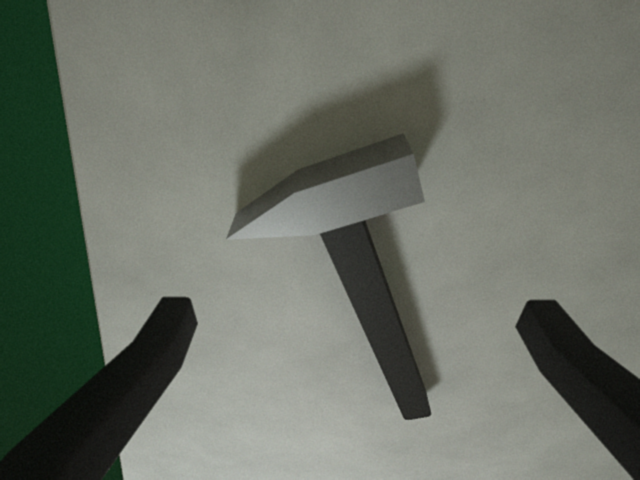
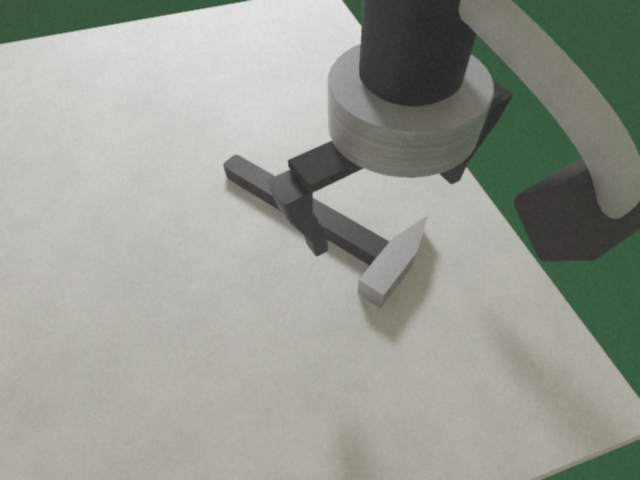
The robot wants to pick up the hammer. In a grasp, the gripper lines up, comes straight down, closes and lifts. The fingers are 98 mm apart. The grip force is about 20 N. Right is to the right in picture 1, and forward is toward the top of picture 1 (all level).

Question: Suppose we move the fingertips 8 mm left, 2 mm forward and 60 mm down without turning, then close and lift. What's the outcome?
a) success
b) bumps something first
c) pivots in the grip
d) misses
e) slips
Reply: a

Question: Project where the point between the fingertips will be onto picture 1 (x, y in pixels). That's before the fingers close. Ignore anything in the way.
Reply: [329, 204]

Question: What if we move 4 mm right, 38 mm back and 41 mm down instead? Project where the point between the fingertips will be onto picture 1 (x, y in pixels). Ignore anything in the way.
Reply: [354, 303]

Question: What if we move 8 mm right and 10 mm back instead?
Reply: [381, 336]

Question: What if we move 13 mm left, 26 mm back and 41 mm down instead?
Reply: [317, 284]

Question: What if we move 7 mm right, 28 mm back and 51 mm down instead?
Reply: [361, 271]

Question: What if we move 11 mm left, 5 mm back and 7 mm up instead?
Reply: [320, 343]

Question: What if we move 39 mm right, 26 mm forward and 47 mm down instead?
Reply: [461, 168]

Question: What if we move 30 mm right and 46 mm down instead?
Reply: [423, 227]

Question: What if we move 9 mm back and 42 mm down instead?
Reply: [348, 250]
